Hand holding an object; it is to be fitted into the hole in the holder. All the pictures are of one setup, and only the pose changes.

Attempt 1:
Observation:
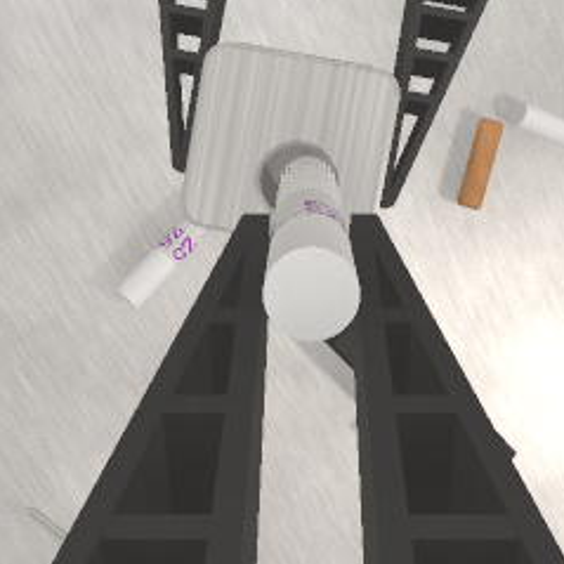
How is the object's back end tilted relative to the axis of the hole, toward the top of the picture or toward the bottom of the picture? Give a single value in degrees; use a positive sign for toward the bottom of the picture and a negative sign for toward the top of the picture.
+1
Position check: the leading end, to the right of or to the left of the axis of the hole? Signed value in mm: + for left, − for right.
-2.1

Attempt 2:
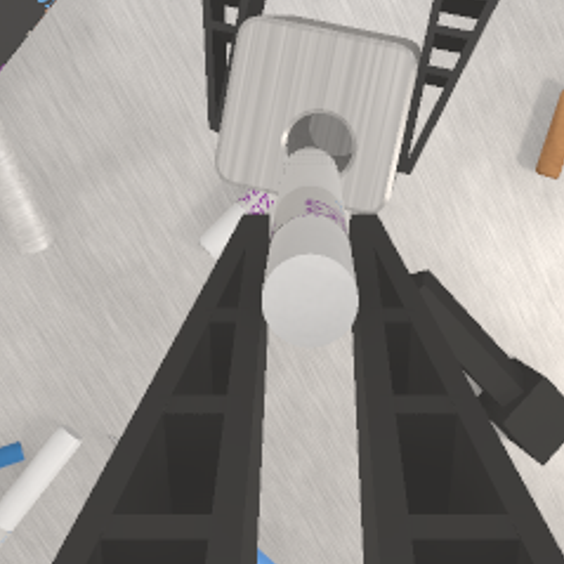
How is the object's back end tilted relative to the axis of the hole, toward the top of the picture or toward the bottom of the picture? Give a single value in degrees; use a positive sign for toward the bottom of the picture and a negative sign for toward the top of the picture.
+1
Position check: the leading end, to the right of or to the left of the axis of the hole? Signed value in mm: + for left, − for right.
-0.8

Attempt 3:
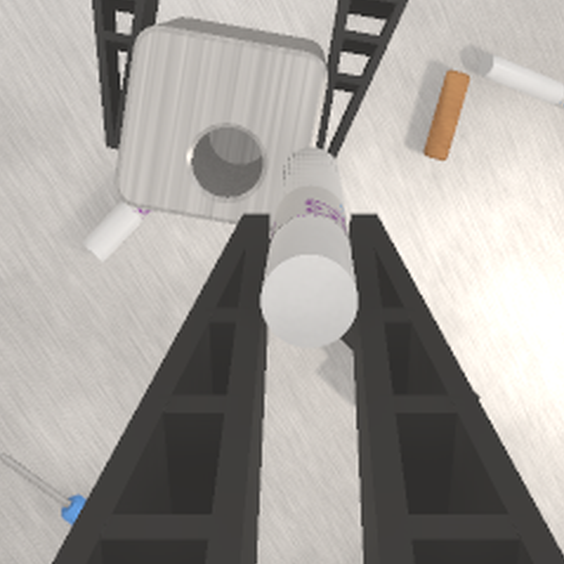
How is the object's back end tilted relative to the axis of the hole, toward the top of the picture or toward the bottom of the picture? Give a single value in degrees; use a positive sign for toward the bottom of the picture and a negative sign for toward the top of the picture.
-1
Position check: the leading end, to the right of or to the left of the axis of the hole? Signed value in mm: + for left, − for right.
-16.5

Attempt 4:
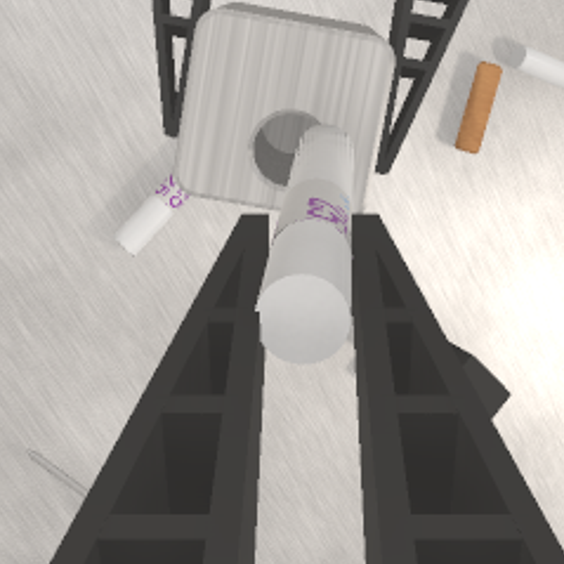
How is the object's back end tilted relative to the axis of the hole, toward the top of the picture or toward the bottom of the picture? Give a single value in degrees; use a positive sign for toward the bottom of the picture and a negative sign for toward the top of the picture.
+3
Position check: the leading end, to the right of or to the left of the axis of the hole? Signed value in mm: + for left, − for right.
-6.6

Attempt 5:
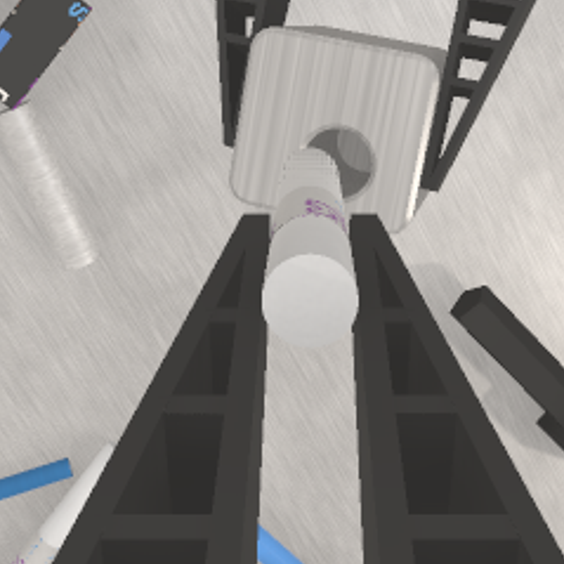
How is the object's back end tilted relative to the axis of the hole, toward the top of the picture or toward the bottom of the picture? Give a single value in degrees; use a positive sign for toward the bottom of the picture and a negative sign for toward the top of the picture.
+1
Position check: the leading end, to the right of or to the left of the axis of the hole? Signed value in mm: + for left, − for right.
+3.3

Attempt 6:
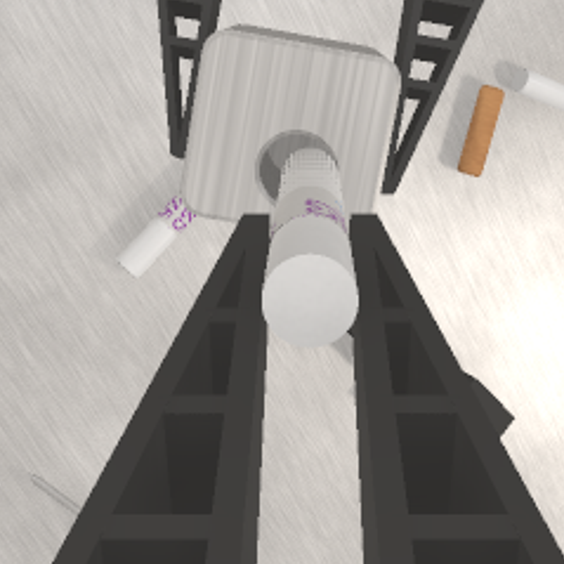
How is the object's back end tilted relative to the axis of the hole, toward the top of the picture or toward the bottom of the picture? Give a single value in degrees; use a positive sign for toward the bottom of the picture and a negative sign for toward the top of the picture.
0
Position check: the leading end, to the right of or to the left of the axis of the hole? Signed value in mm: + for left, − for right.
-2.6

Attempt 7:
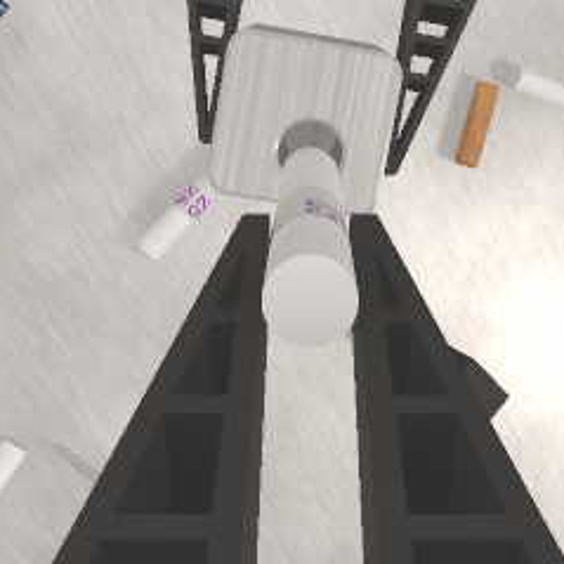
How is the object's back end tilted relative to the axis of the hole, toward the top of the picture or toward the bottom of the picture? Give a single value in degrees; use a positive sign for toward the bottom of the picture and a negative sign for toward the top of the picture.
0
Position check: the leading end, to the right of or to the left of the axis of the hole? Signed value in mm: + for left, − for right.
0.0

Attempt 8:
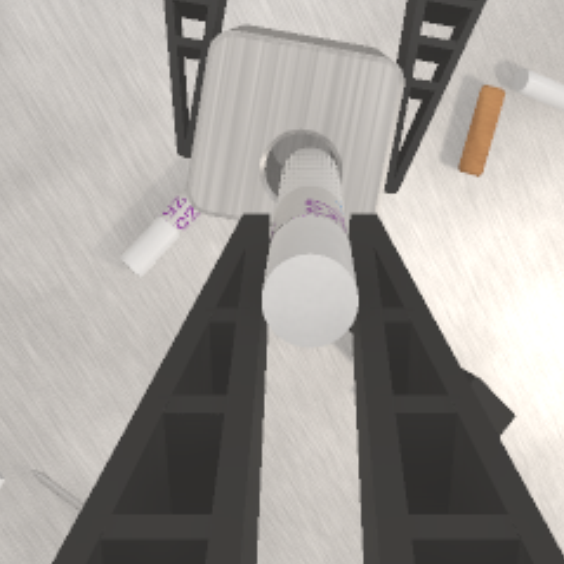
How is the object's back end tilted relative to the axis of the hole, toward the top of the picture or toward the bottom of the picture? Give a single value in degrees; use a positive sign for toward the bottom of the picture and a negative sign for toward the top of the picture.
0
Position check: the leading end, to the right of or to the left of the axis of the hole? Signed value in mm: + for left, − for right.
-1.7
